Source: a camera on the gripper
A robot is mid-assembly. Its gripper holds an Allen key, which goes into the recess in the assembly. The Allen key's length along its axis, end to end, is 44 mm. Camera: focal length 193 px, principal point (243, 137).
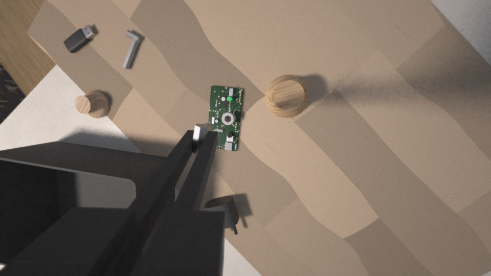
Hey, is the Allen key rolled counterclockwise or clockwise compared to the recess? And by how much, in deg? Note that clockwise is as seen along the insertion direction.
Can't tell exactly from this view: somewhere between 20° clockwise and 16° counterclockwise. A closer look or another angle would help.
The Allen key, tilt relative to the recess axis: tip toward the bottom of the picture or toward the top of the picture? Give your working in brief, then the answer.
Tip at (207, 126)
30 mm back along its center line: (200, 140)
If it were straight, that would be at (192, 131)
The difference has a component of 8.7 px toward the bottom of the picture
At about 1.46 px/mm, that's 8.7 / 1.46 = 6.0 mm
Its tail end leans asin(6.0 / 30) = 12° that way, so its tip points toward the top of the picture
Answer: Up
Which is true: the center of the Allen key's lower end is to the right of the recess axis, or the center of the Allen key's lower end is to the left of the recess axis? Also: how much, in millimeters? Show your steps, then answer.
Tip at (207, 126), recess at (227, 118)
Gap along the axis ≈ 69.4 mm
Pushed straight in, it lands at (227, 120)
Its miss has a component of 0.1 px left
Scale that way ≈ 0.83 px/mm
Offset = 0.1 / 0.83 = 0.1 mm
Answer: 0.1 mm left
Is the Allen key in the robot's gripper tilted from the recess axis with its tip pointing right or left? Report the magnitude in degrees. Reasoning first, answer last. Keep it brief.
Tip at (207, 126)
30 mm back along its center line: (200, 140)
If it were straight, that would be at (192, 131)
The difference has a component of 7.3 px right
At about 1.4 px/mm, that's 7.3 / 1.4 = 5.2 mm
Its tail end leans asin(5.2 / 30) = 10° that way, so its tip points left
Answer: 10° left
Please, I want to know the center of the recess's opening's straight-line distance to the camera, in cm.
22.8 cm
